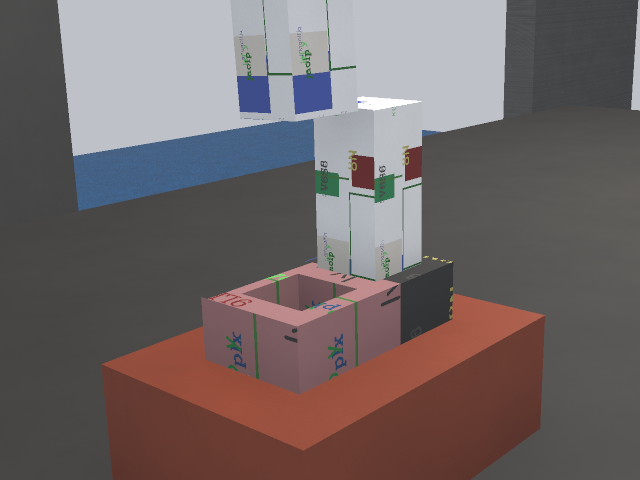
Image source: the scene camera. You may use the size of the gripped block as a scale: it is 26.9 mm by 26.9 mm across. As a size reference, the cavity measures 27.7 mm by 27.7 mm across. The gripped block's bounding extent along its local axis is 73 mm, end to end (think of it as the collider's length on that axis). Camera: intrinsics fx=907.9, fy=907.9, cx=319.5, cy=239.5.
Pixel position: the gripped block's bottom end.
[299, 115]
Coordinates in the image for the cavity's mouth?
[299, 291]
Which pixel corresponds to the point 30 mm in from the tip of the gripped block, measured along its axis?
[292, 19]
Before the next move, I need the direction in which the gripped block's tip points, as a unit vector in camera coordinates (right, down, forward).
[0.06, 0.97, 0.24]
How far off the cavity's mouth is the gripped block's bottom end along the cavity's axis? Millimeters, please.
59.0 mm
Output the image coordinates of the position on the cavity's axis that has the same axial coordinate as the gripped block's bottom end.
[293, 116]
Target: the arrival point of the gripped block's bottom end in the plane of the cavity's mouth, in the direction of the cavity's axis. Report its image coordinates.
[304, 289]
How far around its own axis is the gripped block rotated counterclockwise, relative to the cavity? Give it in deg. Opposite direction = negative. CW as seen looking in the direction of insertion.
-4.8
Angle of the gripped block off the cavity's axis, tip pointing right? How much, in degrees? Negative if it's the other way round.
+2.1
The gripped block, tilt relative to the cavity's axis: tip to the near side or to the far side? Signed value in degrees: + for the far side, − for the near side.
-2.0
